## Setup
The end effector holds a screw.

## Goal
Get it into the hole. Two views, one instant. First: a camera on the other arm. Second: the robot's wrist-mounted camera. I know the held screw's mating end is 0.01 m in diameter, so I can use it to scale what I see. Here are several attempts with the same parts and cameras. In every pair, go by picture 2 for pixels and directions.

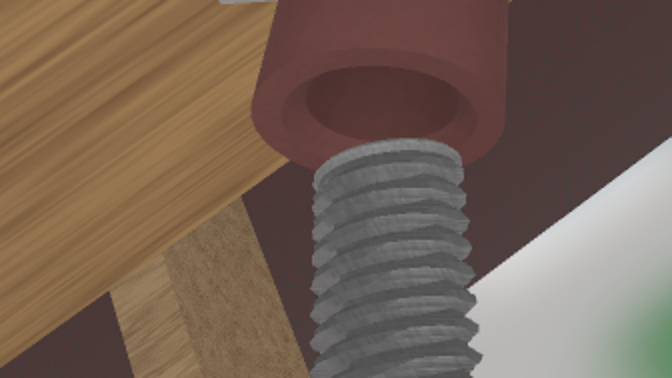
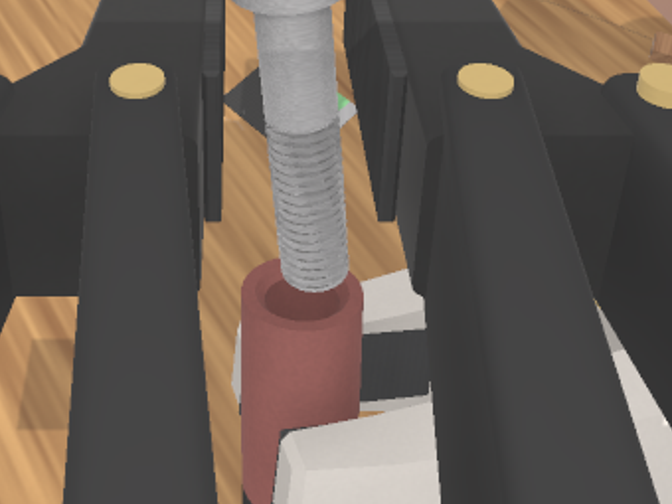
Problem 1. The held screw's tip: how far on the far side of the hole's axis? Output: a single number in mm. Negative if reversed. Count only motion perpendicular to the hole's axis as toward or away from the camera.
-0.8

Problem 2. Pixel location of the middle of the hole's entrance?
(302, 291)

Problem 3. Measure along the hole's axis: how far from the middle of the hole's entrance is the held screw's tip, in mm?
4.5 mm

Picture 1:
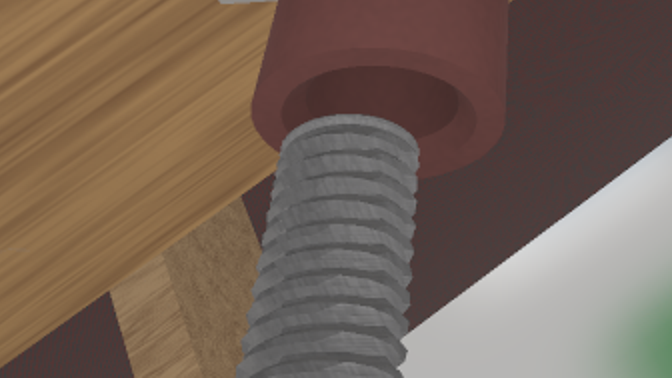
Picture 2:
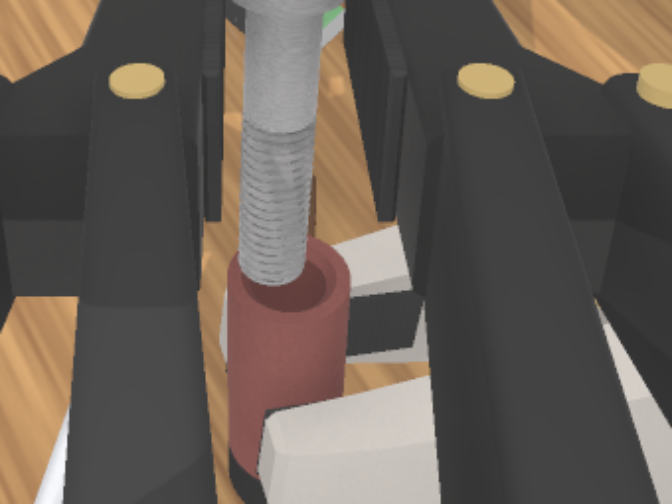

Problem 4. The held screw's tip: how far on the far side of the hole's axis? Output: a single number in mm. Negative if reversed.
1.7

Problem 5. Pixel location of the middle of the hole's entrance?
(288, 275)

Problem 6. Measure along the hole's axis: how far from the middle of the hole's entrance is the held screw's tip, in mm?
0.9 mm

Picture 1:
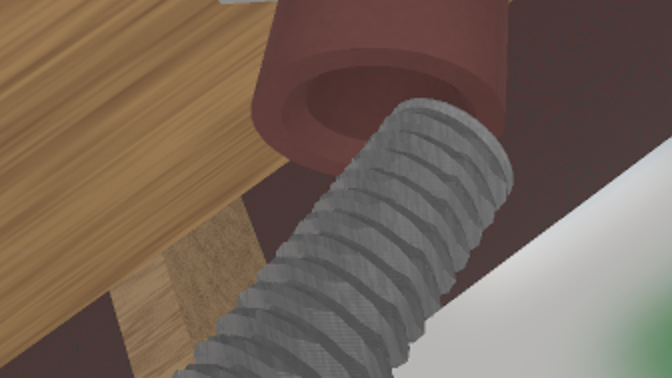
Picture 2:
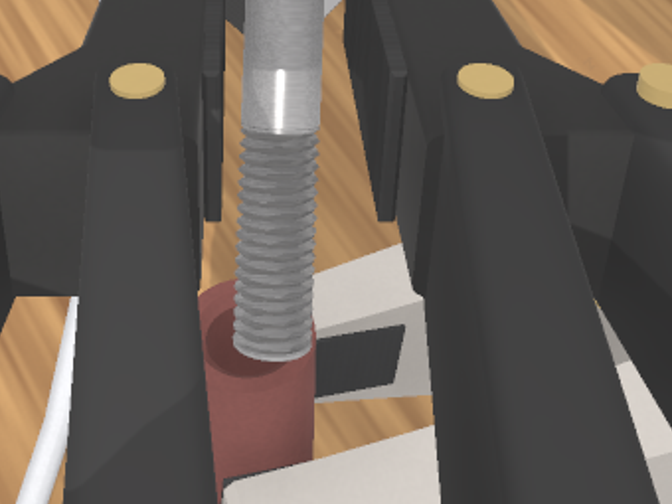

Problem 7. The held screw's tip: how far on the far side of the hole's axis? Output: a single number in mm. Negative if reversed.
-5.0

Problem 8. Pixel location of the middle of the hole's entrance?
(247, 331)

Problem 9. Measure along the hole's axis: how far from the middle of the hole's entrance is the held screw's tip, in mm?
3.7 mm

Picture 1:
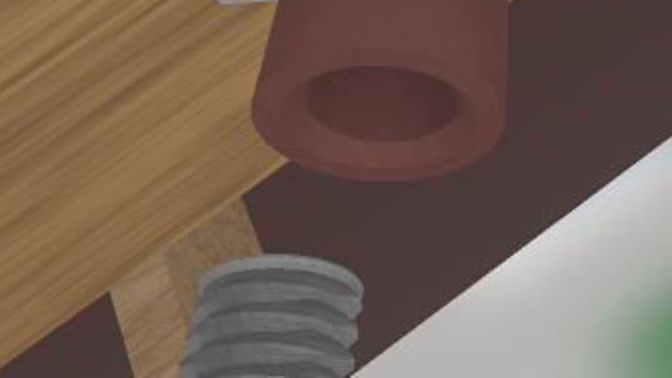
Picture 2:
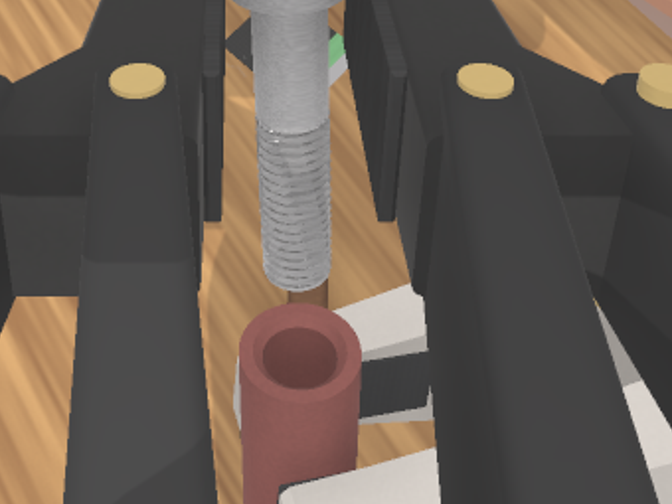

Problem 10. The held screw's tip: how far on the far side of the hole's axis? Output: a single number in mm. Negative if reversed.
4.4

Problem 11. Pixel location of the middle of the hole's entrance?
(299, 350)

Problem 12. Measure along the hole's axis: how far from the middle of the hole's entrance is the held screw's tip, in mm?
11.5 mm
